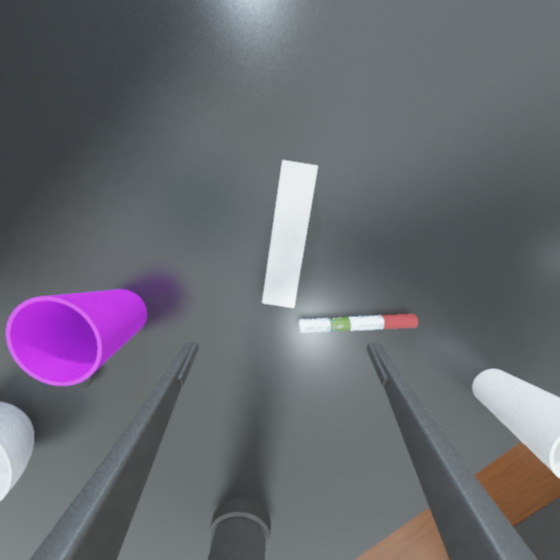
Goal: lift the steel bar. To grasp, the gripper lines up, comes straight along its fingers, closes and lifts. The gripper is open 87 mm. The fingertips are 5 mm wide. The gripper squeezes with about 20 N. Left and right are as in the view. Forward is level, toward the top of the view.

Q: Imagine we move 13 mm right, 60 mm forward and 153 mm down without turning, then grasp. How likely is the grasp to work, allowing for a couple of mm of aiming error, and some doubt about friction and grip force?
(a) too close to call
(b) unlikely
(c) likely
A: c

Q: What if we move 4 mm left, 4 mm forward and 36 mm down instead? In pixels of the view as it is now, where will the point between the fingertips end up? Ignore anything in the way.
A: [276, 315]

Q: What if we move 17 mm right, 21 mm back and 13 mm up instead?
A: [318, 399]

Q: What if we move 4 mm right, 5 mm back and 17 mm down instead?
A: [288, 339]

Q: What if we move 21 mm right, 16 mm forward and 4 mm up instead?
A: [325, 319]
